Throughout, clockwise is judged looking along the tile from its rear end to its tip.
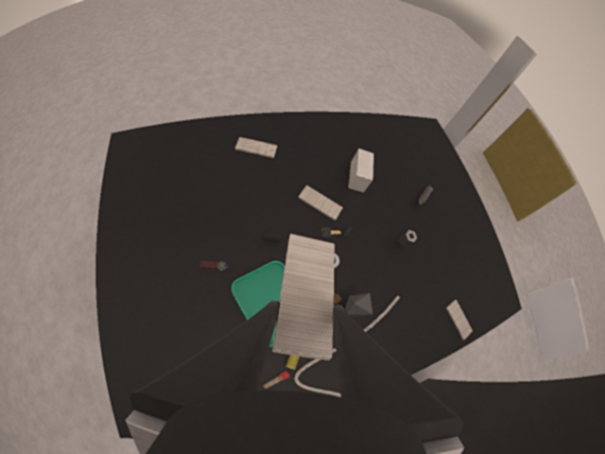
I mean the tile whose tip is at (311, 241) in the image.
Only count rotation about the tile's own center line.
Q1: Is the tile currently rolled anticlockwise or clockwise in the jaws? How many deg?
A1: clockwise, 13°
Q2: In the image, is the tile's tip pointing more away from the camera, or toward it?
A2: away
